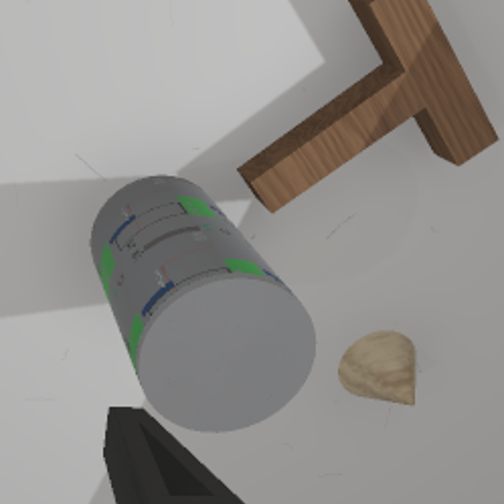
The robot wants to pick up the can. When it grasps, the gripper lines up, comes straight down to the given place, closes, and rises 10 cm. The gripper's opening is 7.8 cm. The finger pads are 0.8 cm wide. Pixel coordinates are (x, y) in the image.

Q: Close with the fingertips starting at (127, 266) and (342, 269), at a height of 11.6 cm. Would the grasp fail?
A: Yes.
